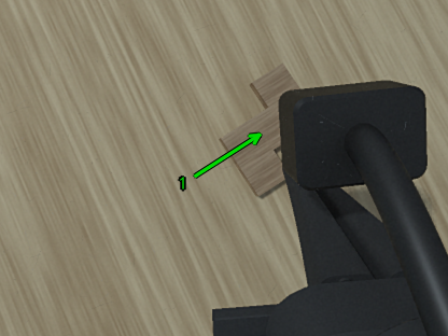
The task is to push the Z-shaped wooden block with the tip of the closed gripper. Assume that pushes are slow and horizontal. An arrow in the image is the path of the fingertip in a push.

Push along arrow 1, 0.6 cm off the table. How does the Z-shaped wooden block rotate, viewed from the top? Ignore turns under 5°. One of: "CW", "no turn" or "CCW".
no turn

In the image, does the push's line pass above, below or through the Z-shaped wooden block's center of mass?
Through it

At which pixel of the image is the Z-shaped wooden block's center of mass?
[269, 129]

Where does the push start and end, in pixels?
From [195, 175] to [259, 134]
